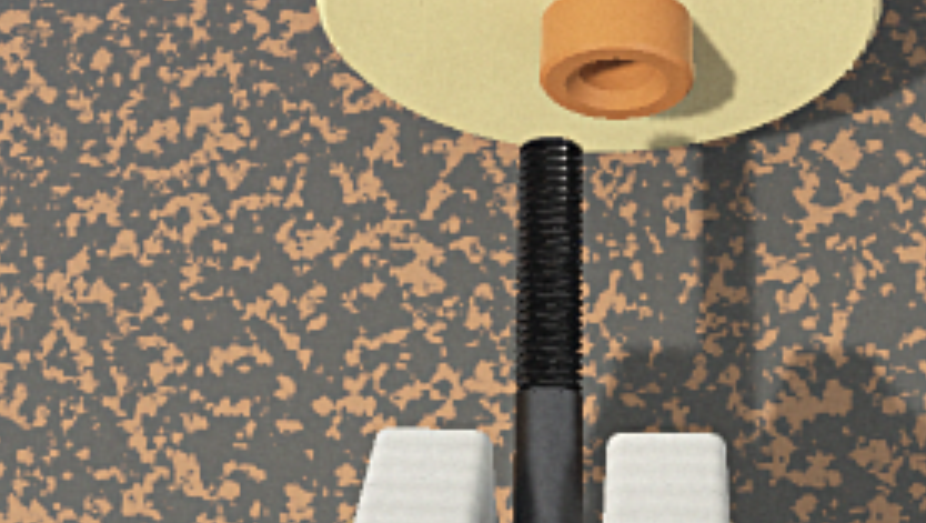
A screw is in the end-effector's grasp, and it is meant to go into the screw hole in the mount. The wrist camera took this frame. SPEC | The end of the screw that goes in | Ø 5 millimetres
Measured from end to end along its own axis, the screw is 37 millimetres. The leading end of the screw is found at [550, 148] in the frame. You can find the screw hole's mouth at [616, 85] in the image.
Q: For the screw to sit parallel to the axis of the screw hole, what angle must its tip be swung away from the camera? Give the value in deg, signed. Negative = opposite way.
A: 3

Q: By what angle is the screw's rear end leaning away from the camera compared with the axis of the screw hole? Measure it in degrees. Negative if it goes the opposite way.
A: 3

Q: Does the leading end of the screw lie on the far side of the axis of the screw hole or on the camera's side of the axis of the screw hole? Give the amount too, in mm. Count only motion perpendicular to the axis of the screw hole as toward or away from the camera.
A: 1 mm to the camera's side

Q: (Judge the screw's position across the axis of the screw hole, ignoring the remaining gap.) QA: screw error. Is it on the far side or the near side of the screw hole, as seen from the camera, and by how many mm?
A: Near side, 1 mm
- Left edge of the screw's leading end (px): [518, 148]
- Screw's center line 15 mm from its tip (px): [549, 339]
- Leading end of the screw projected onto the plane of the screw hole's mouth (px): [553, 76]
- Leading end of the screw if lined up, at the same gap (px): [616, 157]
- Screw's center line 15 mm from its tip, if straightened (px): [545, 335]
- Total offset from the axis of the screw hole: 5 mm
